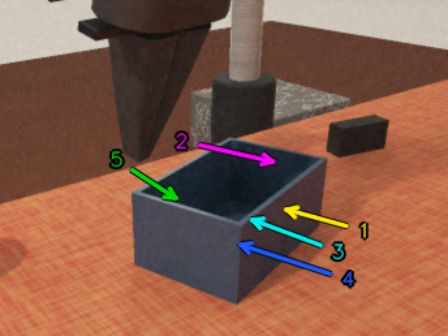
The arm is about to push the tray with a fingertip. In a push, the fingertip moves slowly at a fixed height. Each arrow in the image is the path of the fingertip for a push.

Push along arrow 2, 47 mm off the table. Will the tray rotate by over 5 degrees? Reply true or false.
true
